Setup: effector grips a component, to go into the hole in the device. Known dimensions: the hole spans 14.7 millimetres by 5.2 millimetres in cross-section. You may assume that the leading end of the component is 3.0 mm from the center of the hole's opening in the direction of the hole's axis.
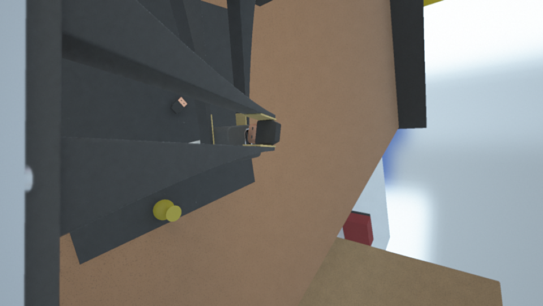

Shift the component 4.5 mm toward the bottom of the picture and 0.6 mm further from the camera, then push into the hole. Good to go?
Not yet. Turn the component 16° anticlockwise, as seen from its back end. Then make that move, and push it straight in.
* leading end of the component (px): (250, 133)
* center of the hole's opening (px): (248, 139)
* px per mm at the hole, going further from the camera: 1.0
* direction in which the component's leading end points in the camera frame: [-0.76, -0.03, 0.65]
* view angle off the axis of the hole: 43°
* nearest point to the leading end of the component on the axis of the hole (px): (251, 139)
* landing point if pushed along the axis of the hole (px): (247, 133)
